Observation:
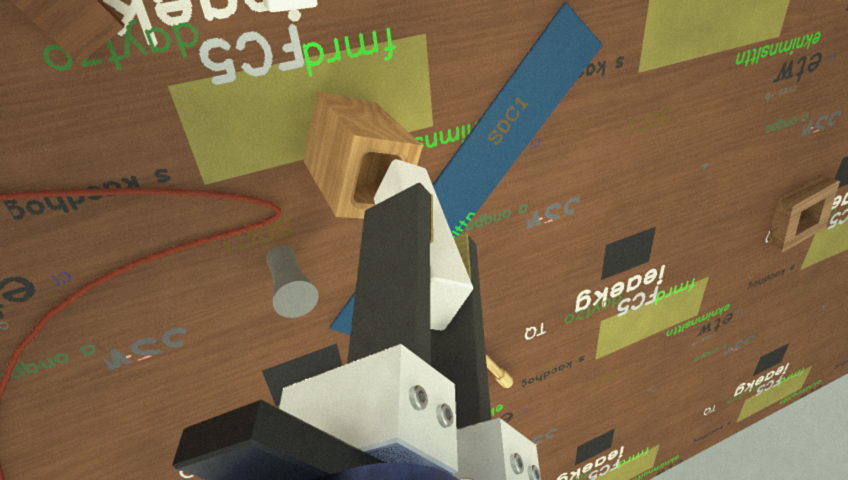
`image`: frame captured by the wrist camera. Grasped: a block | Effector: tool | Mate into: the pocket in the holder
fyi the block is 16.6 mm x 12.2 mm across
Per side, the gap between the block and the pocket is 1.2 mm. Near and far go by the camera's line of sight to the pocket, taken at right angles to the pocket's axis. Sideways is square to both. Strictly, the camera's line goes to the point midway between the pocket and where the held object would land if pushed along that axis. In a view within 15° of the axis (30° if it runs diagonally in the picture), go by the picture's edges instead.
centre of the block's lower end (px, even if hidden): x=399, y=184
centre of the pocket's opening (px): x=379, y=181
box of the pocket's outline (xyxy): [353, 152, 405, 207]
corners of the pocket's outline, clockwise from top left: x=365, y=152, x=405, y=157, x=391, y=207, x=353, y=204
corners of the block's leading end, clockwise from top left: x=394, y=159, x=425, y=169, x=405, y=207, x=374, y=198
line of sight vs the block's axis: 35 deg
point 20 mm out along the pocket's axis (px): x=400, y=207
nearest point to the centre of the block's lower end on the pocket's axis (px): x=393, y=198
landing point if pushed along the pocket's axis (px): x=385, y=167
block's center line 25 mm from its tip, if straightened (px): x=432, y=221

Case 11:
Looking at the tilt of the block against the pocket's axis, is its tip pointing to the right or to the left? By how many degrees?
13 deg right

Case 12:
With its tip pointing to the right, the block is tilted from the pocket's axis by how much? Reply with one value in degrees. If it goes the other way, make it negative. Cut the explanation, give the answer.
13

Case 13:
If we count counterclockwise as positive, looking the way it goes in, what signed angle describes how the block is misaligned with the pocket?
-7°

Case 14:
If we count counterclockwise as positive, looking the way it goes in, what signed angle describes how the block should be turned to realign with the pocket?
7°

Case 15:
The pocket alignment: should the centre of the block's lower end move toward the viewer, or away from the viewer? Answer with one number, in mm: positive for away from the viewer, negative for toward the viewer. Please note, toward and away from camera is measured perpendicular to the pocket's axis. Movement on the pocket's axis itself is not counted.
2.7

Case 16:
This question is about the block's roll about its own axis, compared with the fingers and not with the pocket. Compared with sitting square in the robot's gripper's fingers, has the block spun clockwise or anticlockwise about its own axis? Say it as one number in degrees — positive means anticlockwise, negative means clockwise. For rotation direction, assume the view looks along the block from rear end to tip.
29
